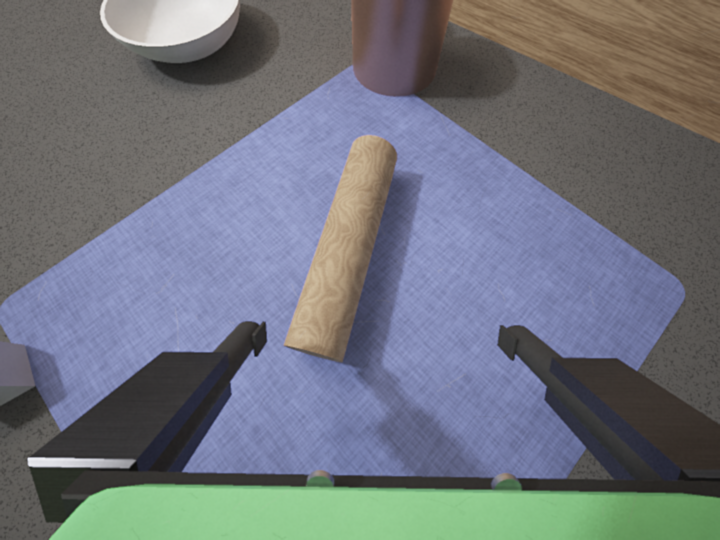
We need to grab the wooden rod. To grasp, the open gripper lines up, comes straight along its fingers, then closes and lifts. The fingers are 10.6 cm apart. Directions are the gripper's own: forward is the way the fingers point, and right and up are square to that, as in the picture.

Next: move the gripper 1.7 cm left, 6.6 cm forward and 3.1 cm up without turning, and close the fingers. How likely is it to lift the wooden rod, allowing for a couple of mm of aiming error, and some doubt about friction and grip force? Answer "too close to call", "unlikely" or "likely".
too close to call

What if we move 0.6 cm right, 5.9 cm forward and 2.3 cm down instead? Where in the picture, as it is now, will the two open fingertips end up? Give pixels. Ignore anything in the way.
[304, 325] and [464, 327]

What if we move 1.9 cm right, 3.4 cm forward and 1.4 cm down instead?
[319, 329] and [503, 332]

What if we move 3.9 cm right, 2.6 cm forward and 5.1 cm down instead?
[353, 393] and [536, 396]

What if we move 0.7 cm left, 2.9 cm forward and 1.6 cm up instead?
[268, 279] and [464, 282]

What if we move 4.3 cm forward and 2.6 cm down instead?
[290, 340] and [463, 342]

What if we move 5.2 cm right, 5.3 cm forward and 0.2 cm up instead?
[375, 292] and [545, 294]
